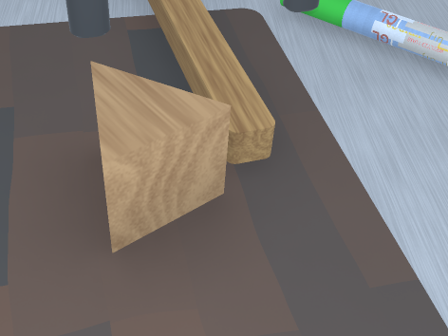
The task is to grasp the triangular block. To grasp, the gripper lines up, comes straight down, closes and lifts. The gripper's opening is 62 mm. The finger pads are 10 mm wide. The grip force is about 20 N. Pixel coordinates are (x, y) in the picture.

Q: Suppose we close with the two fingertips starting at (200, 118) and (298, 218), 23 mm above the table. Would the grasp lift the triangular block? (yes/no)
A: no
